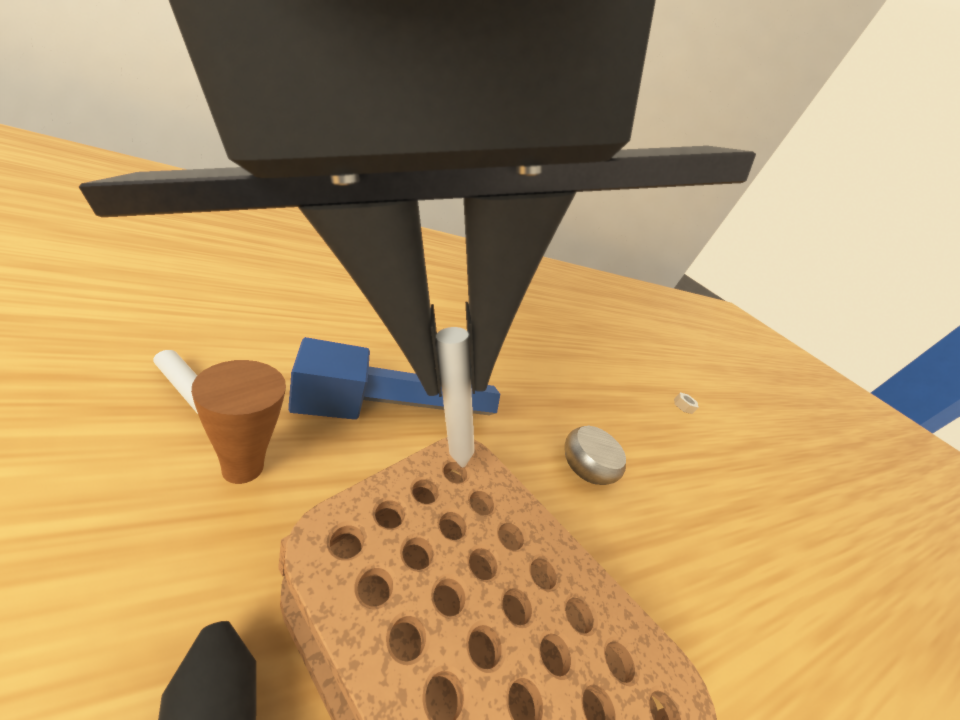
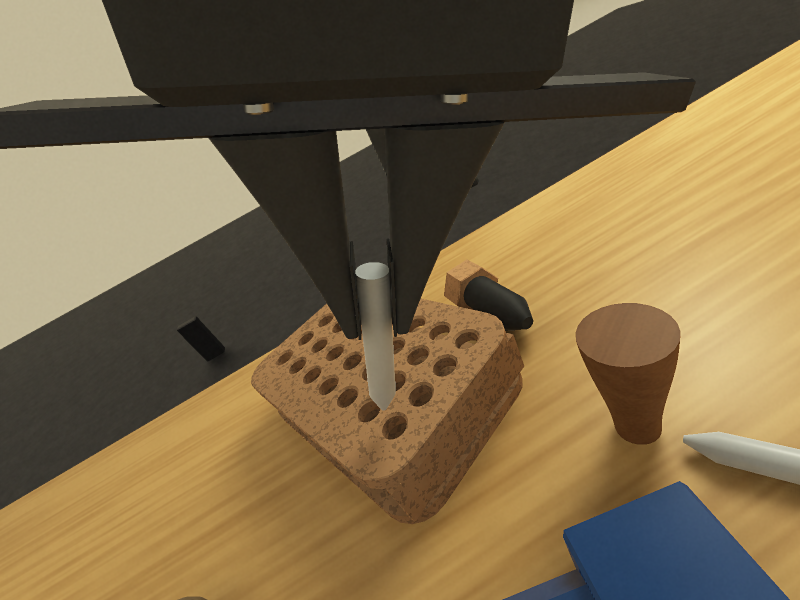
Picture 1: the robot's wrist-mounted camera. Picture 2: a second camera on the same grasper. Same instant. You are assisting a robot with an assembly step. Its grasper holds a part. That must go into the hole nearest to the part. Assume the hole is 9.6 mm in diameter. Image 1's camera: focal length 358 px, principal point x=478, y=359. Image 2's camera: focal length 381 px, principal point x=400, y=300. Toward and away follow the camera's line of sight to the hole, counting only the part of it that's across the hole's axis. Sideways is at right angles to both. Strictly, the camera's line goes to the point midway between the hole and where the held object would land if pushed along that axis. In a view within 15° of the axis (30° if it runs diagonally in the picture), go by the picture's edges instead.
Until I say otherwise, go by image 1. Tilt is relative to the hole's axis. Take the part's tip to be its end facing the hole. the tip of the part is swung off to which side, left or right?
right
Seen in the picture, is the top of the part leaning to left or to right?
left
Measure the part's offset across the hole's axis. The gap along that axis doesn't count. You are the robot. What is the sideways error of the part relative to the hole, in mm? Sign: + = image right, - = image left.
+1.2 mm
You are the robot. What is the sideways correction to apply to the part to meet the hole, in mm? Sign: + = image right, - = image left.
-1.2 mm
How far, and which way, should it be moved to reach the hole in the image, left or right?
1.2 mm left
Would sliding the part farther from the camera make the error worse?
No
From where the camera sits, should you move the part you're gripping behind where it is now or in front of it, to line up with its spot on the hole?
Behind
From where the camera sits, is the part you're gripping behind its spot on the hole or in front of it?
In front
